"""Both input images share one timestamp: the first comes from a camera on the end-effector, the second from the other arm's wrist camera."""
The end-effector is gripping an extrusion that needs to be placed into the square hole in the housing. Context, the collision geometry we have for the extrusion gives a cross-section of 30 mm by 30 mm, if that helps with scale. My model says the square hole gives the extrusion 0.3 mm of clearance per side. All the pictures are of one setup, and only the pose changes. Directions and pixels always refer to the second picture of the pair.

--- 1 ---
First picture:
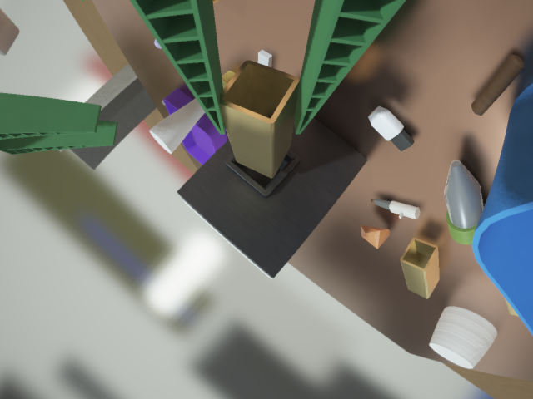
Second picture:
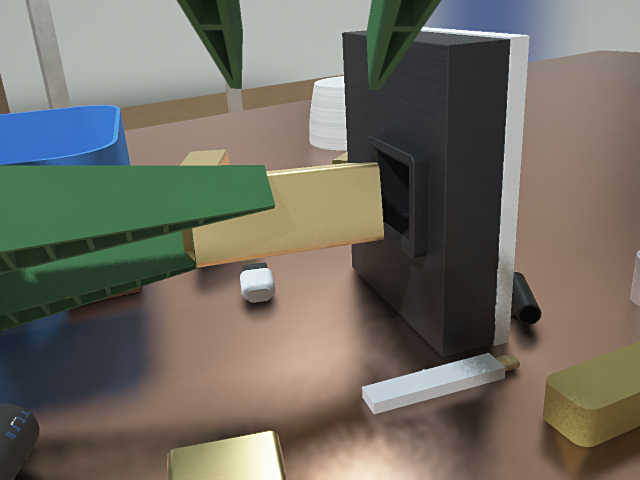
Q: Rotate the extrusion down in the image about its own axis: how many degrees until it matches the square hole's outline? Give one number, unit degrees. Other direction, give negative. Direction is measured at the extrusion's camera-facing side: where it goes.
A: +13

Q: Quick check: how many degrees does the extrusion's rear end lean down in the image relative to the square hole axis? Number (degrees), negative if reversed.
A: -3

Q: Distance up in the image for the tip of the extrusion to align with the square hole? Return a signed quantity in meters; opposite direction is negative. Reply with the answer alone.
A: +0.0001

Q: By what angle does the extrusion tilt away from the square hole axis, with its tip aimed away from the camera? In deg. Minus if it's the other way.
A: +3

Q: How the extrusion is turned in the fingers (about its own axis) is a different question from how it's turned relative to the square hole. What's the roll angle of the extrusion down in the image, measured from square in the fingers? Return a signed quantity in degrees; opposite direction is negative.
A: +28

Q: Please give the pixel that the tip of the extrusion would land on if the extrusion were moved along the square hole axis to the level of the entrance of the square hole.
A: [389, 195]

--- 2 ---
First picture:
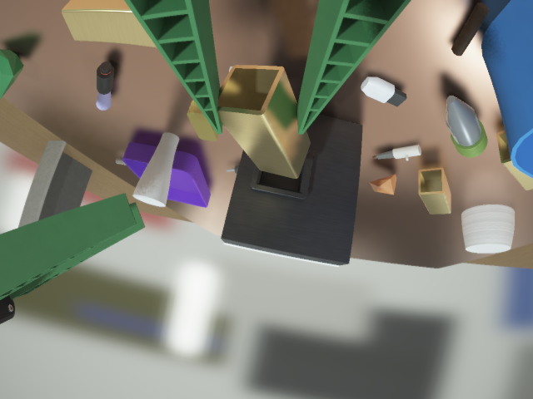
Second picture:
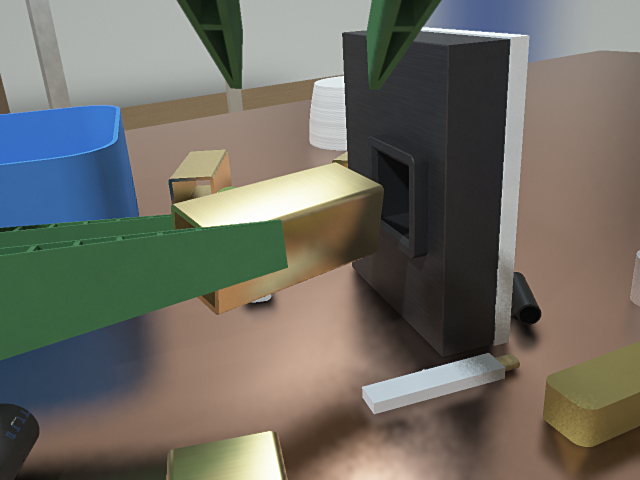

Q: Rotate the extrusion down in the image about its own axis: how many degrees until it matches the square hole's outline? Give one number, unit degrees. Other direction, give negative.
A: -9

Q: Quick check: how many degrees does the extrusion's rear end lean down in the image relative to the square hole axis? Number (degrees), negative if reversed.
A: +6

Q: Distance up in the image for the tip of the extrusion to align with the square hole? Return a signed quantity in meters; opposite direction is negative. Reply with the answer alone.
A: +0.0024

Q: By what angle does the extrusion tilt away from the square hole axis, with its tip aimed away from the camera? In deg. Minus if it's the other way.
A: +19

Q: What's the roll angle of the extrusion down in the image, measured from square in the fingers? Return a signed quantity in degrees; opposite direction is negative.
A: +23

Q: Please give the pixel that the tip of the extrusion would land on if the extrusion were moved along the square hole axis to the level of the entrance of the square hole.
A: [390, 201]

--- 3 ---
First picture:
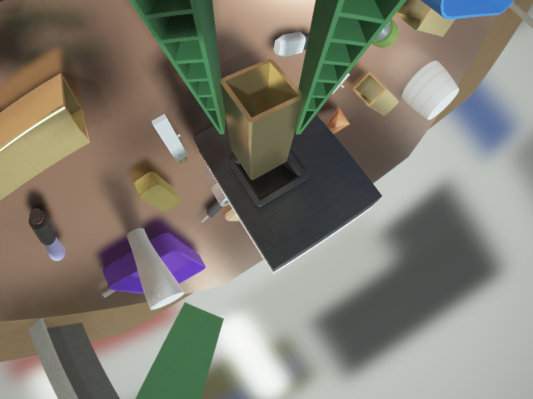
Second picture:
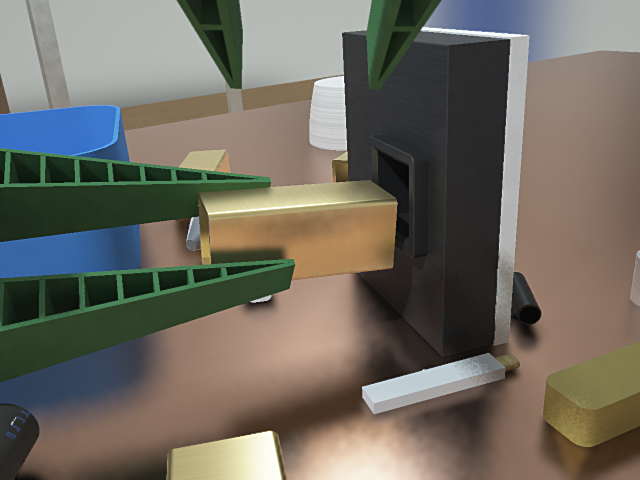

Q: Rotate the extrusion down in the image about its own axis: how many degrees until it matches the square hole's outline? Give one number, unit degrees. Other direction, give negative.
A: 0

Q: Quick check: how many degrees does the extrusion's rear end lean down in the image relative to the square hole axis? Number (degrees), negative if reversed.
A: -5

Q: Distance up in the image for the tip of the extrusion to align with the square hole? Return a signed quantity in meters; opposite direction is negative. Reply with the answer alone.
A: +0.0106

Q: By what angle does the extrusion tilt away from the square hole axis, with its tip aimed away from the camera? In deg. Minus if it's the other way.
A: 0

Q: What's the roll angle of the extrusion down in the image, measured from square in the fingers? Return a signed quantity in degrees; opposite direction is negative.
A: -31

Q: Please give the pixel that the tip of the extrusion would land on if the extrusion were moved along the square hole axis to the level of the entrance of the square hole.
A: [390, 221]

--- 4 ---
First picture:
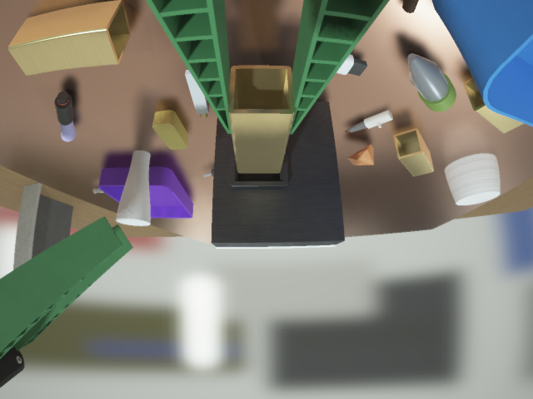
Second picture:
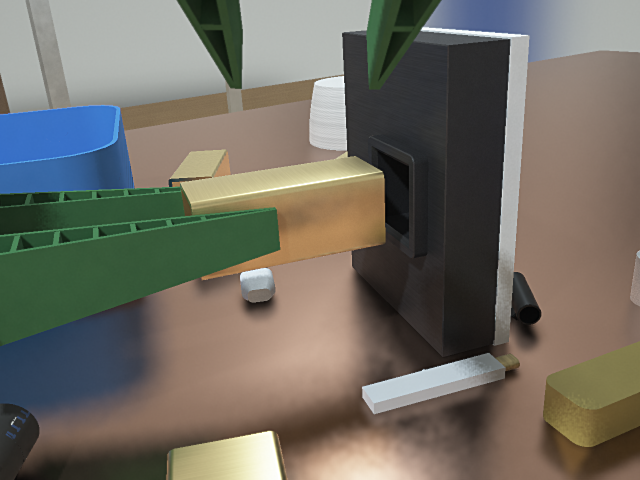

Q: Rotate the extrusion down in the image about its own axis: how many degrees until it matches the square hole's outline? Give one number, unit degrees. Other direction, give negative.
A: 0

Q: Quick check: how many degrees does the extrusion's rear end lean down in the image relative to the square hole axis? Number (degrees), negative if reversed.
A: 0

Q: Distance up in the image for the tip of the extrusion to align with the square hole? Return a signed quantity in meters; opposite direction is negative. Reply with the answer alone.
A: 0.0000

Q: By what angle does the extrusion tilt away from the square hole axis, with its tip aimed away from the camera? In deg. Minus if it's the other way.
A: 0

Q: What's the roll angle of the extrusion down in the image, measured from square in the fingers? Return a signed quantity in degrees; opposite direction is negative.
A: 0

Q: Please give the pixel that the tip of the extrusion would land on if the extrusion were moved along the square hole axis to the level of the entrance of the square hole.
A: [389, 195]
